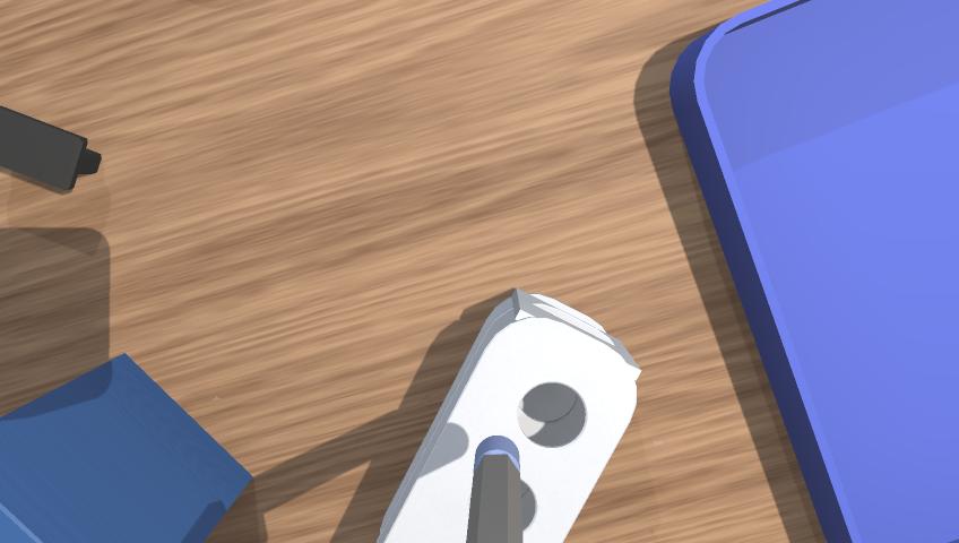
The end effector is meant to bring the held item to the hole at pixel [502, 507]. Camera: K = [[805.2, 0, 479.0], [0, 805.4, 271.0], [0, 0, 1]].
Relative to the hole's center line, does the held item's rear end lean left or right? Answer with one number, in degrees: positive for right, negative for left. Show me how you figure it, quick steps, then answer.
Leading end at [497, 455]
30 mm back along its center line: [495, 512]
If it were straight, that would be at [498, 512]
The difference has a component of 2.6 px left
At about 5.28 px/mm, that's 2.6 / 5.28 = 0.5 mm
Its rear end leans asin(0.5 / 30) = 1° that way, so its leading end points right
Answer: -1

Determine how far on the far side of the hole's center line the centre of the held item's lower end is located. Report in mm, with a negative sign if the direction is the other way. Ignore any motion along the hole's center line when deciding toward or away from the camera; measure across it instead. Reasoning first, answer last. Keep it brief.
Leading end at [497, 455], hole at [502, 507]
Gap along the axis ≈ 26.8 mm
Pushed straight in, it lands at [496, 417]
Its miss has a component of 89.7 px toward the camera
Scale that way ≈ 3.67 px/mm
Offset = 89.7 / 3.67 = 24.4 mm
Answer: -24.4

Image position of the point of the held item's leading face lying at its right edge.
[515, 454]

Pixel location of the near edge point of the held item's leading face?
[496, 438]

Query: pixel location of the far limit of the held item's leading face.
[497, 471]

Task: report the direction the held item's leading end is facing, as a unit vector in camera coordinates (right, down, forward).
[0.03, -0.13, 0.99]

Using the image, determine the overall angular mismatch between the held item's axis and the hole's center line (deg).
1
